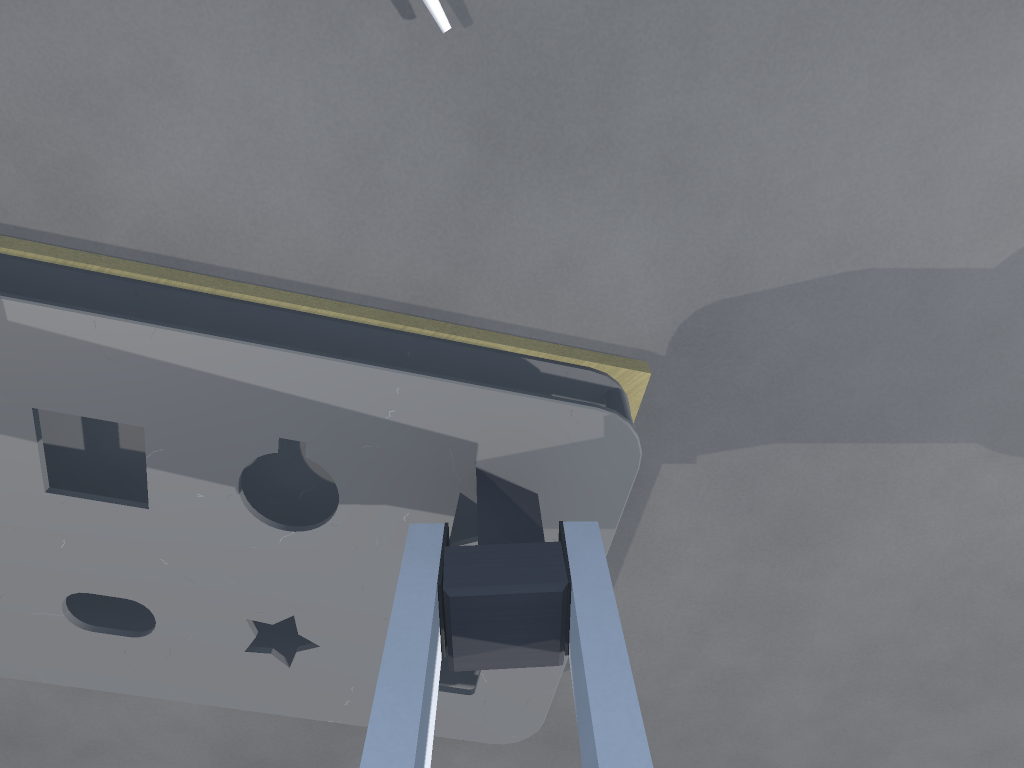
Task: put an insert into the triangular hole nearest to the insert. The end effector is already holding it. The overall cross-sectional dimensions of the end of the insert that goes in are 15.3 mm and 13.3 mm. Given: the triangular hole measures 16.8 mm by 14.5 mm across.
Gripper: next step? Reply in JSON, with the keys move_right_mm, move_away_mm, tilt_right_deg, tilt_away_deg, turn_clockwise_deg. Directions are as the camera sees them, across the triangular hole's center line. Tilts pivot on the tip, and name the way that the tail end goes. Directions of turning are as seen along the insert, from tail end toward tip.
{"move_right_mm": -4.6, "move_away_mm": 9.2, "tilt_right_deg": -4, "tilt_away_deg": -1, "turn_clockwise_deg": 12}
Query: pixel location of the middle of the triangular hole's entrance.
[474, 524]
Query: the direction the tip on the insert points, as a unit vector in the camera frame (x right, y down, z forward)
[-0.06, -0.50, 0.86]
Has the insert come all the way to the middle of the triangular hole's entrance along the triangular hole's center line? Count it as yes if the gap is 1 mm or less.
Yes
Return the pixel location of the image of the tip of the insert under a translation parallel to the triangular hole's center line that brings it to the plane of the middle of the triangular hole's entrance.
[497, 493]
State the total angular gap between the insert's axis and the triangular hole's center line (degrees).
4
